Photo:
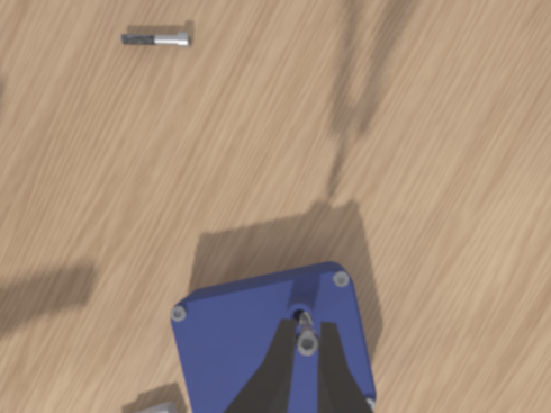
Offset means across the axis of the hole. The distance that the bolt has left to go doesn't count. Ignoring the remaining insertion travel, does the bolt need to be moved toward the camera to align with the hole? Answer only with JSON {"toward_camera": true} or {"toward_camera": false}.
{"toward_camera": false}
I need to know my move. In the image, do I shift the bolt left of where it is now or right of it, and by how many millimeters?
Left of it, 3 mm
